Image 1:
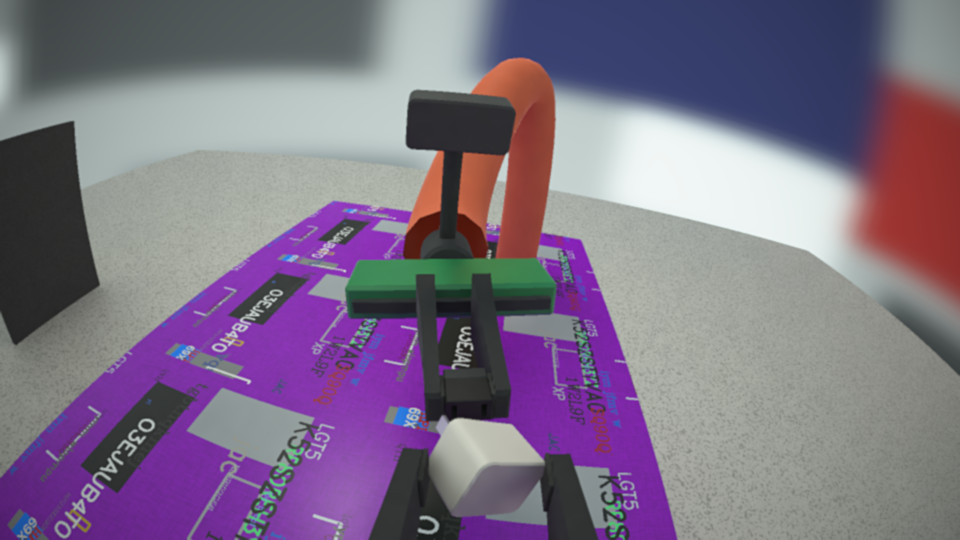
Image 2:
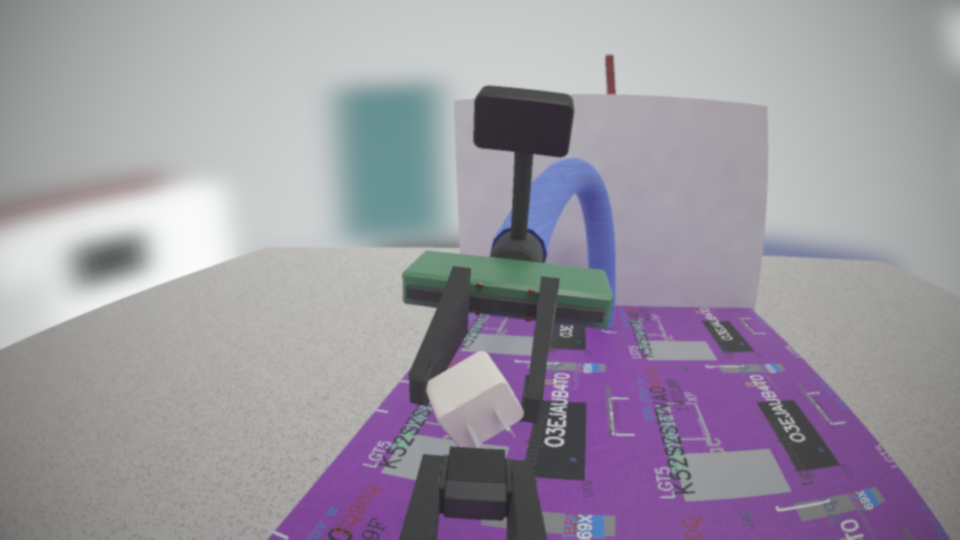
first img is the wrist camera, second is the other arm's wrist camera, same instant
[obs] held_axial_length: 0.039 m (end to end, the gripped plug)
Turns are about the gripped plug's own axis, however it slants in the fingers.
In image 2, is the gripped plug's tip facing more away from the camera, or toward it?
toward
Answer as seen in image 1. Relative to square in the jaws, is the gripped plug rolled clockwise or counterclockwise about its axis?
clockwise
